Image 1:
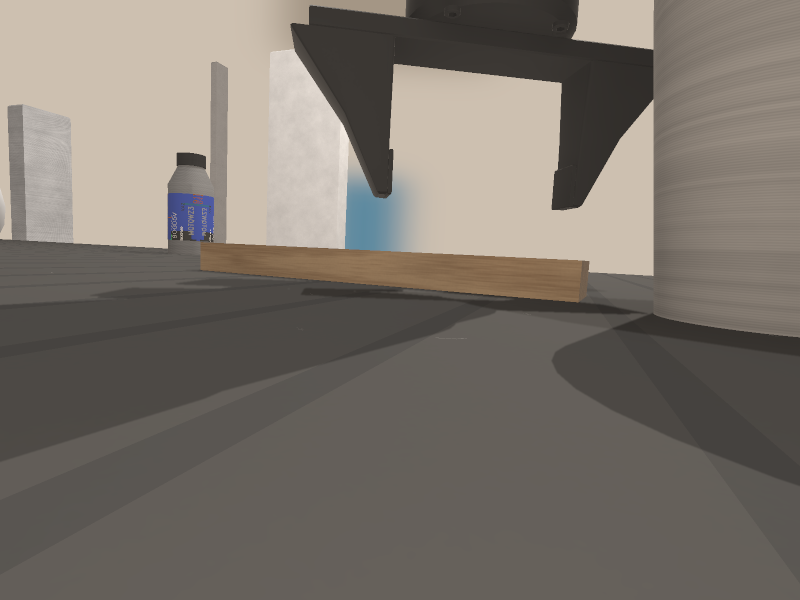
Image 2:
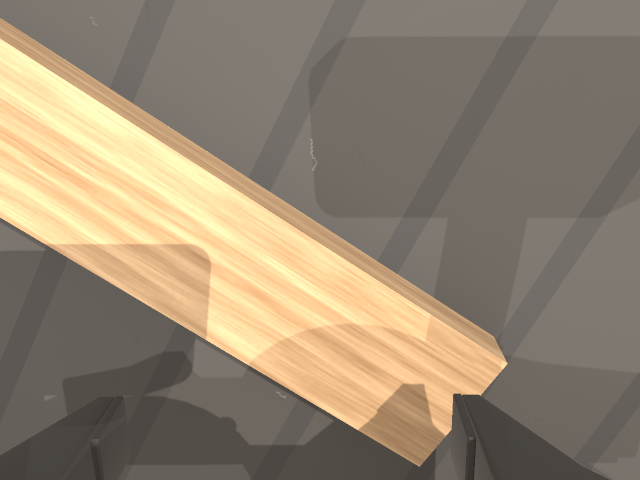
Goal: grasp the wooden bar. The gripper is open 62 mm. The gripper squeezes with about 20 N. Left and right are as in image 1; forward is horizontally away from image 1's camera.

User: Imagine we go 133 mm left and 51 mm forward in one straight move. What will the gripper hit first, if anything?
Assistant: Nothing
